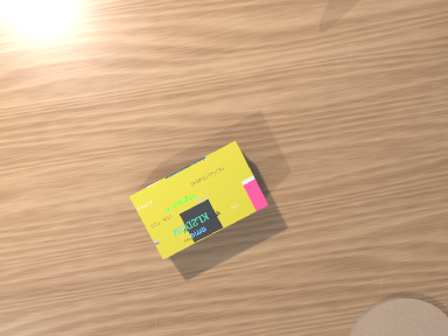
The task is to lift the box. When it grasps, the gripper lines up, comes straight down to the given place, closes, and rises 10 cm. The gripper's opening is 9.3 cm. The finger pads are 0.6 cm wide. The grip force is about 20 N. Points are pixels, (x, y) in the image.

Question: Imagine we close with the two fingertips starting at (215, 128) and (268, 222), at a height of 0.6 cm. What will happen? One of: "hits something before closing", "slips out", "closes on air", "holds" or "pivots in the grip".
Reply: holds
